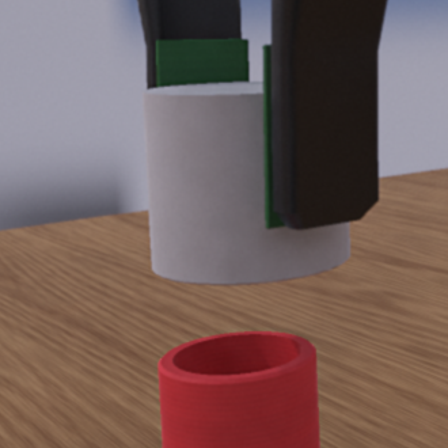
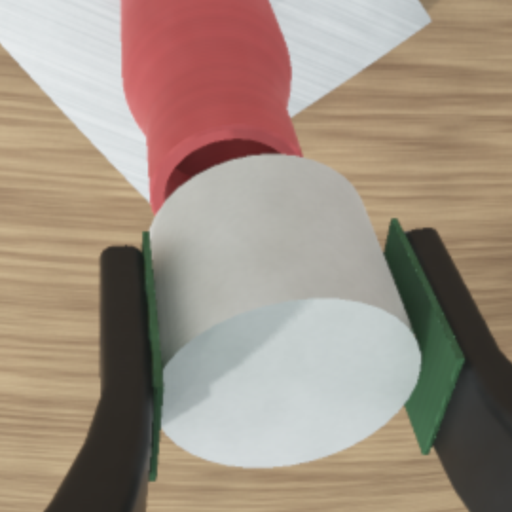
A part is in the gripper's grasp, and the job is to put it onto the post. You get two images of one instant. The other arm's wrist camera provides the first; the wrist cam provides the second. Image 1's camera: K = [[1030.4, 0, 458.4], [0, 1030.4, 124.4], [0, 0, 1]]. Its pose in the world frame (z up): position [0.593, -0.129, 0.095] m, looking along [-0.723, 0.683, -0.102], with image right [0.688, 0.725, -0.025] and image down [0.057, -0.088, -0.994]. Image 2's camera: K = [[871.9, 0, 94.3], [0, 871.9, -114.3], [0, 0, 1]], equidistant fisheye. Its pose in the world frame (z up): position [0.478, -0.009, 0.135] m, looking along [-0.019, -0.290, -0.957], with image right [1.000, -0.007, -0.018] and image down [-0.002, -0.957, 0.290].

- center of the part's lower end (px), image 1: (253, 261)
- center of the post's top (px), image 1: (238, 353)
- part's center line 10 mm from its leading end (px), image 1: (249, 175)
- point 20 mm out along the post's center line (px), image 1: (229, 182)
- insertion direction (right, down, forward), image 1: [0.02, 0.99, 0.10]
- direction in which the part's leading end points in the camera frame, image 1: [0.02, 0.99, 0.10]
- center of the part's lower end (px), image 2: (257, 242)
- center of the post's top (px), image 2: (230, 193)
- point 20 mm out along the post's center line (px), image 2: (254, 318)
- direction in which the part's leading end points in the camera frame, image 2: [0.02, -0.29, 0.96]
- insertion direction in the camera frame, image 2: [0.02, -0.29, 0.96]
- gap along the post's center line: 10.8 mm
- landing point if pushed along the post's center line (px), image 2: (244, 180)
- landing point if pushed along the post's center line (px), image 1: (257, 352)
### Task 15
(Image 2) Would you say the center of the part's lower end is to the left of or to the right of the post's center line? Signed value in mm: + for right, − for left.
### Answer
1.8
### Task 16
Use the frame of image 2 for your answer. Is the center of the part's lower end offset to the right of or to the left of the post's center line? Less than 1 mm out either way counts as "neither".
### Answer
right
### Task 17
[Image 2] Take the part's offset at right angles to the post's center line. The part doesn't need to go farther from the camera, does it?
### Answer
Yes, it does.
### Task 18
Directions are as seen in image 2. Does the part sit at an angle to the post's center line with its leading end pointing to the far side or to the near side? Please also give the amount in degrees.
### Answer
0°
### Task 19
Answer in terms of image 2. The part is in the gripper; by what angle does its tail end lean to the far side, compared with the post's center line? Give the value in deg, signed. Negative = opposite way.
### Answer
0
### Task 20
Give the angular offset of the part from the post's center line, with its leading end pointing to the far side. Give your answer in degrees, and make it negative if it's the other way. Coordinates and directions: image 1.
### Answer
0
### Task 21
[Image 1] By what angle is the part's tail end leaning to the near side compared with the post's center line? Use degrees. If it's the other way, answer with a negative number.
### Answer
0
